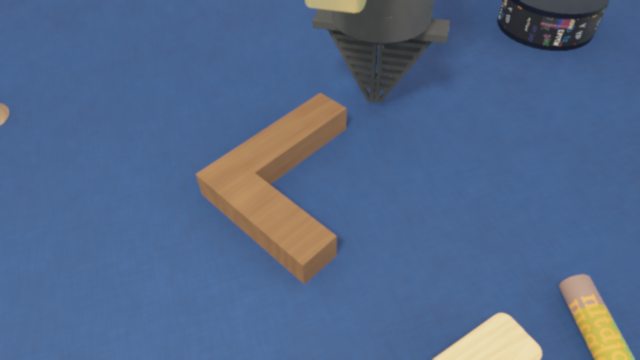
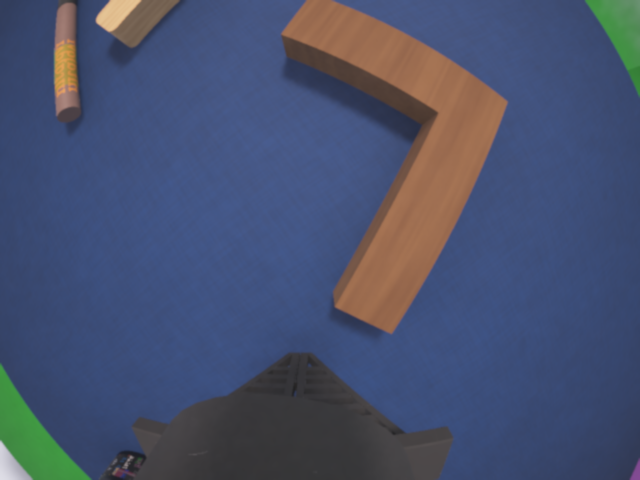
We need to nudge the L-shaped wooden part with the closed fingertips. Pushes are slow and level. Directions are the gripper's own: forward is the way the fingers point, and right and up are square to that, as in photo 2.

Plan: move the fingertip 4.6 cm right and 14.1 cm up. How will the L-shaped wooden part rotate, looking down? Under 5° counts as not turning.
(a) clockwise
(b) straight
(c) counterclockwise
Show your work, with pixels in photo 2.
The push goes from [300, 356] to [392, 45].
In photo 2, it goes mostly up.
The center of mass is at [406, 137].
The push's line passes left of the center of mass.
Pushing up, left of the center of mass, turns it clockwise.
Answer: a
